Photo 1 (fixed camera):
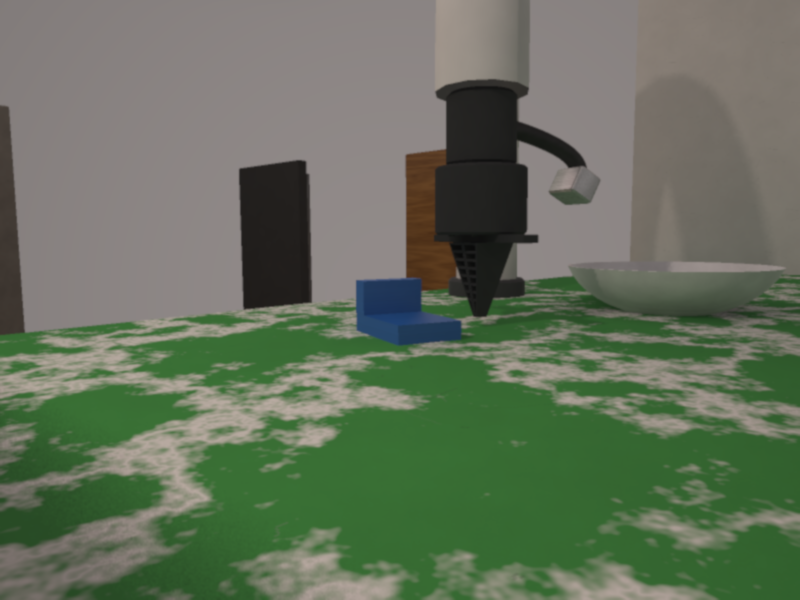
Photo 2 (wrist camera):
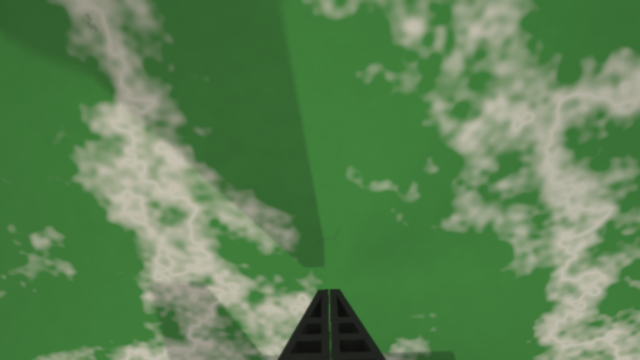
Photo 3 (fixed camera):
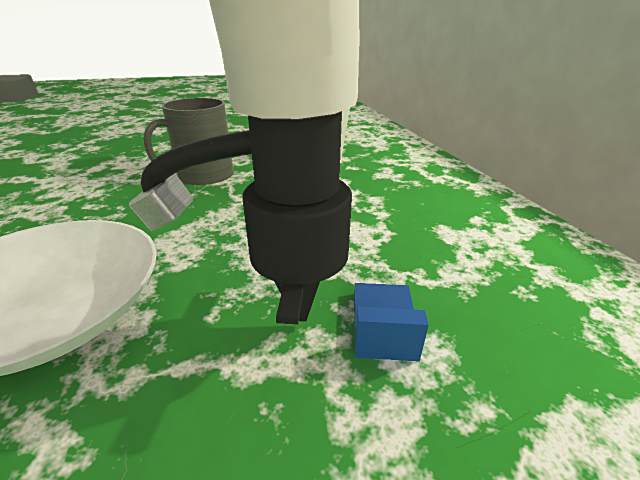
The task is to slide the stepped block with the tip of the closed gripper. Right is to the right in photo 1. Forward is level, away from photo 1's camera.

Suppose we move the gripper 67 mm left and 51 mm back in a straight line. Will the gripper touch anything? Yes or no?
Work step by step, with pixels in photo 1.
Path of the gripper's tip: (479, 316) to (392, 327)
Height above the table: 8 mm to 8 mm
After 40 mm, a finger hits the stepped block at (437, 315).
Answer: Yes
